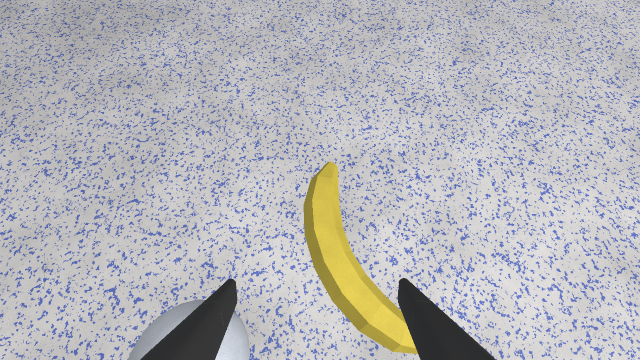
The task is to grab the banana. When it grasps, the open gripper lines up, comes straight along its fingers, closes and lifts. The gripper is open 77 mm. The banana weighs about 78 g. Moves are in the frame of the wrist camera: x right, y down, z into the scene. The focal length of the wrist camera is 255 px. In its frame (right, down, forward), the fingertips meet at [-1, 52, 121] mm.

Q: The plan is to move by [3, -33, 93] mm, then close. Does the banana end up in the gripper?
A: Yes

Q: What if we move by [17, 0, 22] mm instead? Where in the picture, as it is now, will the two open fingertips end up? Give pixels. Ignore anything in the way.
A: [279, 273] and [416, 272]
